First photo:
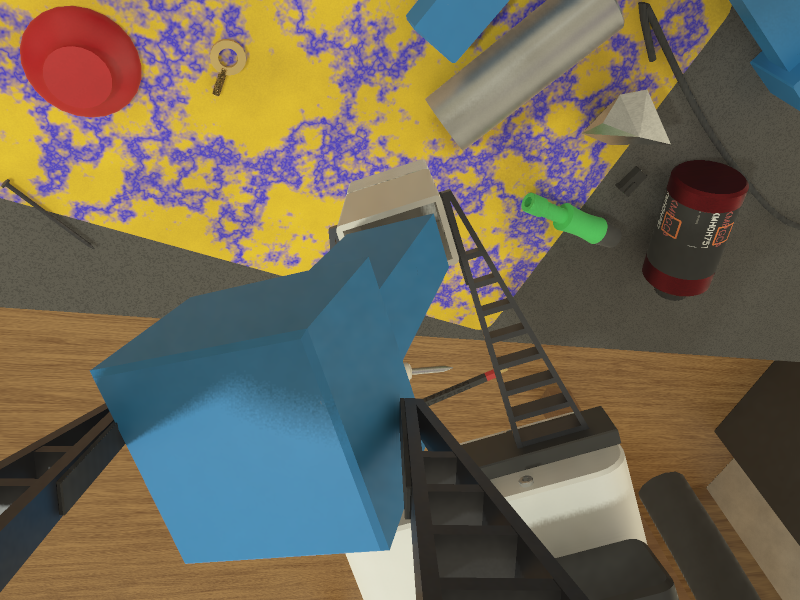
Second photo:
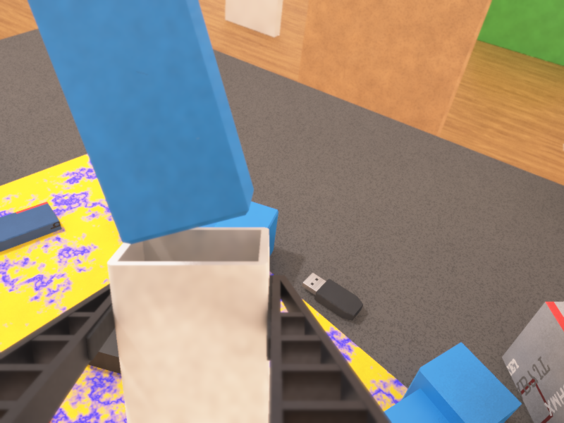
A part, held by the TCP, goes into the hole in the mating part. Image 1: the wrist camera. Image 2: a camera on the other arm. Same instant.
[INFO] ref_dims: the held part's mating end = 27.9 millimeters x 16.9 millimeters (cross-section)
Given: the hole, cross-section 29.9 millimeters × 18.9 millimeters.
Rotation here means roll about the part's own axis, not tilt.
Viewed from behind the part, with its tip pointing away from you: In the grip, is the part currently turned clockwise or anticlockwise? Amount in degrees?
anticlockwise, 19°
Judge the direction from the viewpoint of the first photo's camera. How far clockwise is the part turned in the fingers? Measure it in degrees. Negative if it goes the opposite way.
-19
